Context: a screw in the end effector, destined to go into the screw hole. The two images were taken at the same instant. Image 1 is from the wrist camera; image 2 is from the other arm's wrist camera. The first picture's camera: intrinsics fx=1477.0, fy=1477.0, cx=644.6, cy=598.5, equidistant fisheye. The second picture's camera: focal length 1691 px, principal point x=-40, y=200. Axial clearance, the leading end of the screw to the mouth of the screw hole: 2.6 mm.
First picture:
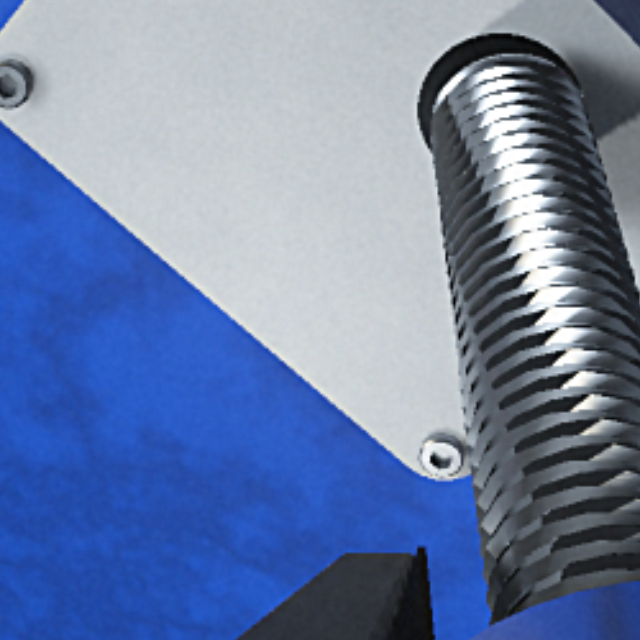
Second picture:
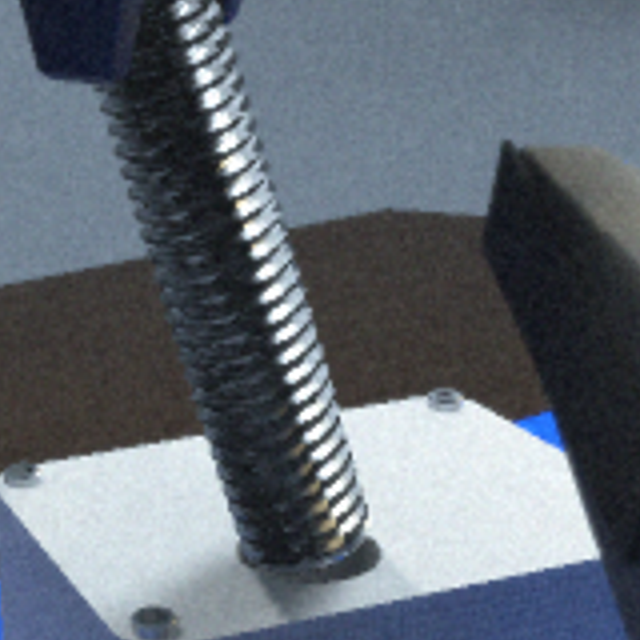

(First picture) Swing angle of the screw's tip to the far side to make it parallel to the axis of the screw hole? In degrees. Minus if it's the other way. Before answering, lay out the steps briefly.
Tip at x=508, y=118
50 mm back along its center line: x=559, y=378
If it were straight, that would be at x=465, y=293
The difference has a component of 69.0 px to the far side
At about 9.12 px/mm, that's 69.0 / 9.12 = 7.6 mm
Its back end leans asin(7.6 / 50) = 9° that way, so its tip points to the near side
Answer: +9
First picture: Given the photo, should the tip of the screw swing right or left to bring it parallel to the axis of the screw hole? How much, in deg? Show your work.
Tip at x=508, y=118
50 mm back along its center line: x=559, y=378
If it were straight, that would be at x=465, y=293
The difference has a component of 113.7 px right
At about 10.33 px/mm, that's 113.7 / 10.33 = 11.0 mm
Its back end leans asin(11.0 / 50) = 13° that way, so its tip points left
Answer: right, 13°
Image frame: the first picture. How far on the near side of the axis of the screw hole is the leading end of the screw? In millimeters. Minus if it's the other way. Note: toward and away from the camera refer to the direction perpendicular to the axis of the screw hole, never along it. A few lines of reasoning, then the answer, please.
The first picture: tip at x=508, y=118, screw hole at x=501, y=112
The second picture: tip at x=306, y=537, screw hole at x=308, y=550
Let g be the gap along the axis, d the offset away from the first picture's camera, and s the offset to the right in the first picture
s ≈ 1.1 mm
In the first picture it looks 0.5 mm out along the axis: 0.34 g + 0.94 d - 0.01 s = 0.5
In the second picture it looks 1.8 mm out along the axis: 0.9 g + 0.22 d - 0.37 s = 1.8
Solving: g = 2.5 mm, d = -0.4 mm
Answer: +0.4
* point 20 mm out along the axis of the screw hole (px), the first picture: x=485, y=169
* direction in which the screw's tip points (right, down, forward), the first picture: [-0.17, -0.76, 0.63]
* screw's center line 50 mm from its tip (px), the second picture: x=213, y=232
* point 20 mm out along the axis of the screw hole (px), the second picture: x=306, y=424
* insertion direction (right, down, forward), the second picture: [0.06, 0.97, 0.24]
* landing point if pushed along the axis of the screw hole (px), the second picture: x=306, y=553
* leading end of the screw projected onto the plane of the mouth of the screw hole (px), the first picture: x=509, y=111
